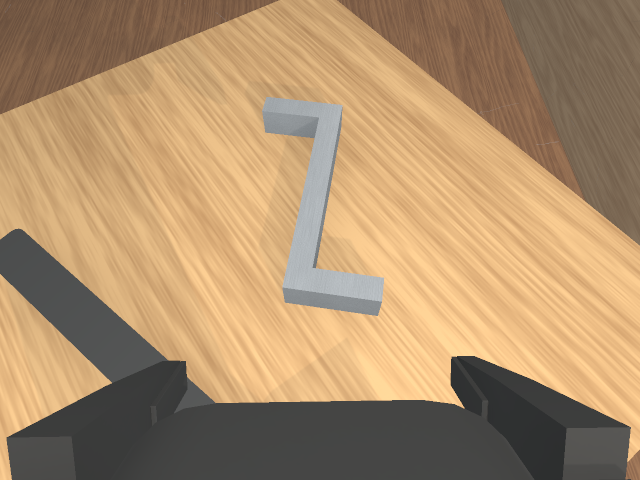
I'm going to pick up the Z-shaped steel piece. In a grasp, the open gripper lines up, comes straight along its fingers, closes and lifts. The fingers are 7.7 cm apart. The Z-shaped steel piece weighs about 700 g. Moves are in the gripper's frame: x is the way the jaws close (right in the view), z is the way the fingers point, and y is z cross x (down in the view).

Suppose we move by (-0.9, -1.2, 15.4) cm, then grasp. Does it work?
No.

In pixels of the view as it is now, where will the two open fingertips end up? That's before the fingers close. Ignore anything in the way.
(241, 245) and (365, 243)
